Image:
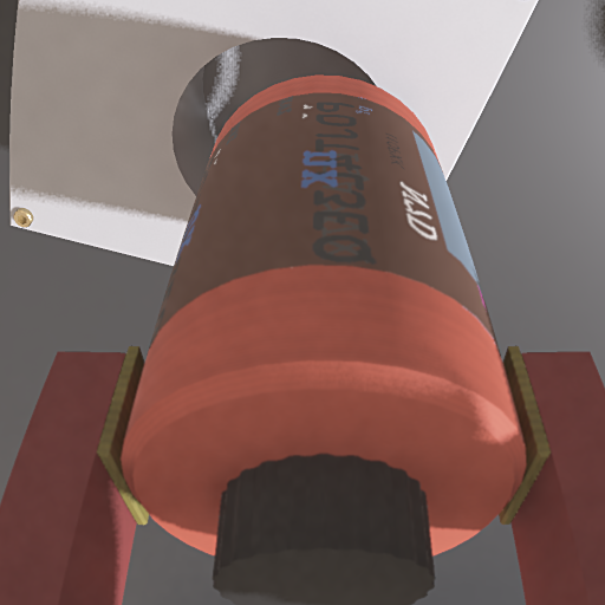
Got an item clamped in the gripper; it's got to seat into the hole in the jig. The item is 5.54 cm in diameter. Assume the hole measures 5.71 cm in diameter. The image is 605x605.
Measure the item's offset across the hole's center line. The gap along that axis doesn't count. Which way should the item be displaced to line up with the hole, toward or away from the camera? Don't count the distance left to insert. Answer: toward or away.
toward

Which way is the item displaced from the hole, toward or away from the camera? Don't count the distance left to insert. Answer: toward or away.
away

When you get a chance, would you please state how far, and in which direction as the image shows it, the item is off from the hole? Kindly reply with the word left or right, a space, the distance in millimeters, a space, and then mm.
right 11.1 mm

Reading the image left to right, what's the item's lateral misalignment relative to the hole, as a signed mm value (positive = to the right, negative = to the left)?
+11.1 mm
